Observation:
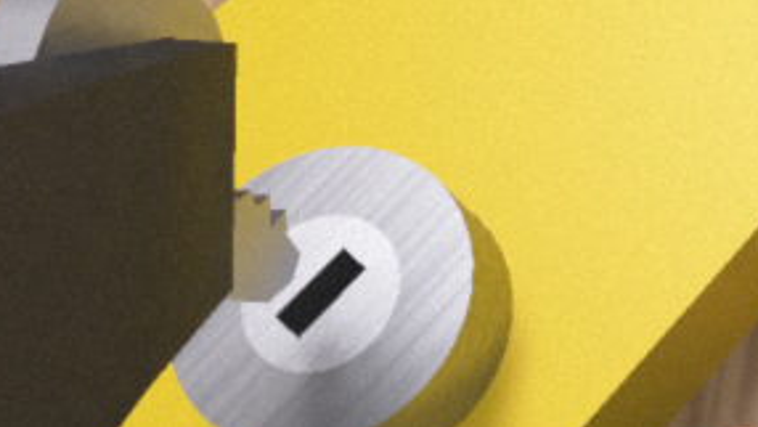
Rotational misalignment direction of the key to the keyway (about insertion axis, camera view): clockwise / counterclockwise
counterclockwise
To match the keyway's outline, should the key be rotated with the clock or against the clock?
with
